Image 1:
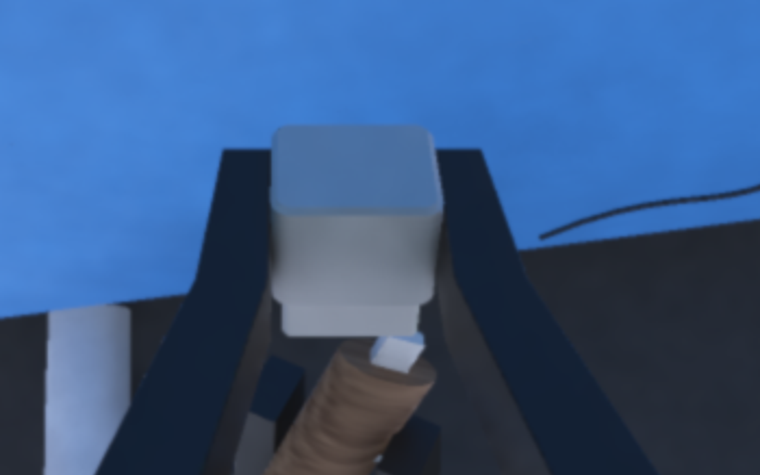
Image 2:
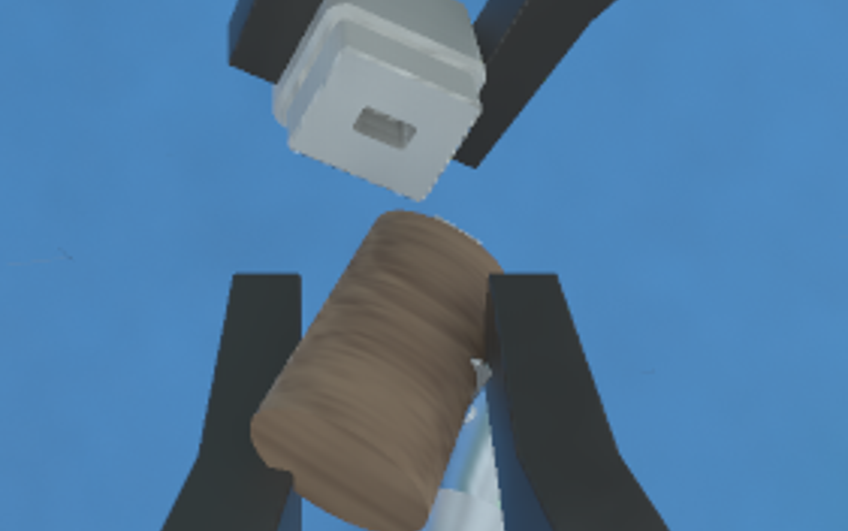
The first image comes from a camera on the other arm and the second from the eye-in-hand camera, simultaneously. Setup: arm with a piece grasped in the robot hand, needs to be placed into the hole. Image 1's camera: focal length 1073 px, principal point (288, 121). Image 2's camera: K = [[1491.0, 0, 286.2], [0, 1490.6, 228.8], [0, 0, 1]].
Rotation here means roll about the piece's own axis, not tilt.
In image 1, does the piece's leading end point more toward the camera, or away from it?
Toward
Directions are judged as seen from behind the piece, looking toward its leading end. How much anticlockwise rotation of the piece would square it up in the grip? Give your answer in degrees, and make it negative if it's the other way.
28
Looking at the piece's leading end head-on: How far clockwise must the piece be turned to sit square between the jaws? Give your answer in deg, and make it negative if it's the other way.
28
